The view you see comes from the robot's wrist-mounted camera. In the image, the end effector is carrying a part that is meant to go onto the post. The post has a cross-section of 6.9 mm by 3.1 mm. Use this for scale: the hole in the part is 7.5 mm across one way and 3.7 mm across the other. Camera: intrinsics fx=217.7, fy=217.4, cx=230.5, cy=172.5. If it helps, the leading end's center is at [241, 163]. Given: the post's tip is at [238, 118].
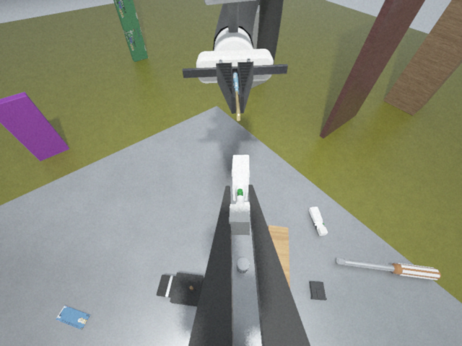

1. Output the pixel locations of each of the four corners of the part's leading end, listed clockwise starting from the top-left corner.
[233, 154], [248, 154], [248, 171], [233, 171]

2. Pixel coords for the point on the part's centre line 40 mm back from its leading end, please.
[240, 212]

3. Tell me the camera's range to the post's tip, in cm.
19.8 cm

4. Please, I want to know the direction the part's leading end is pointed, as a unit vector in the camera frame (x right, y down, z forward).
[0.05, -0.68, 0.73]

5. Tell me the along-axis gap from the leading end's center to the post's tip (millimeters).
63.9 mm

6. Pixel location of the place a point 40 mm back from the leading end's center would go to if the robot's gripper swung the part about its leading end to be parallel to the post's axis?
[244, 213]

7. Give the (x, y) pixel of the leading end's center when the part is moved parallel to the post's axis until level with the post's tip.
[237, 114]

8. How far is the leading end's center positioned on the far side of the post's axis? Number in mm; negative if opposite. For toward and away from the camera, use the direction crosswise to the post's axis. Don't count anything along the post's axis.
-3.7

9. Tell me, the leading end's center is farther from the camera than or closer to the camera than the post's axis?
Closer

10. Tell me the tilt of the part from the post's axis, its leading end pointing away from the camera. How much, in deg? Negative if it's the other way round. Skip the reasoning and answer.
+2
